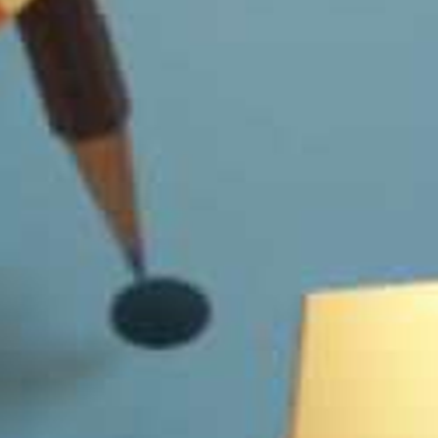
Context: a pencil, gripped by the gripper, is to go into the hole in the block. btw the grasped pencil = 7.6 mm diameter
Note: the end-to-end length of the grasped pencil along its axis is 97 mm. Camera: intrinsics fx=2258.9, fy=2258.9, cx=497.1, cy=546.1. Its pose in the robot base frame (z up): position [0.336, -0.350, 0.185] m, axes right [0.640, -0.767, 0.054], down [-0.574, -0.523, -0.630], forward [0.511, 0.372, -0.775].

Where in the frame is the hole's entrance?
(160, 312)
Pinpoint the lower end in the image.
(143, 283)
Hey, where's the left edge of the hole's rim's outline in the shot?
(108, 316)
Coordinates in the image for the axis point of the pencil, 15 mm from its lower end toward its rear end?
(99, 145)
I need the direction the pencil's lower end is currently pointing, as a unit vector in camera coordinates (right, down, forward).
[0.16, 0.76, 0.63]
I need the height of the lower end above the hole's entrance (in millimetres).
6 mm
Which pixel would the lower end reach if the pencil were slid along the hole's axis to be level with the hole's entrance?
(147, 330)
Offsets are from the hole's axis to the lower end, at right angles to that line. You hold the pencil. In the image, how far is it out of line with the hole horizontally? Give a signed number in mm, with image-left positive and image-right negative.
+1 mm
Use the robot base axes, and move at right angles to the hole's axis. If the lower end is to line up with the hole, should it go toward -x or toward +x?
+x
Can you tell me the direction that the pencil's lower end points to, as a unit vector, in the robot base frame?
[-0.01, -0.29, -0.96]
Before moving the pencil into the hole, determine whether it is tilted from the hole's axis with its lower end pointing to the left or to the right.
Right
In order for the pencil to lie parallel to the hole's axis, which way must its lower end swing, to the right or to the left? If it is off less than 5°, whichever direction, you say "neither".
Left
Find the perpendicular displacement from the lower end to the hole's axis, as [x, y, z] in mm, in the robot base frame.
[2.5, 0.8, 0.0]
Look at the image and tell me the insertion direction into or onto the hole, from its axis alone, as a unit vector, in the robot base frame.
[0.00, 0.00, -1.00]
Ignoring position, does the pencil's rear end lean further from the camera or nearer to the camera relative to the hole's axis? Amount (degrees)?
Further, 13°
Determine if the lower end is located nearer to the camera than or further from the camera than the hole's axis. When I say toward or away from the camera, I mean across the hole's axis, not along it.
Nearer
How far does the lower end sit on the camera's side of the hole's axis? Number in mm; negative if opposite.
2
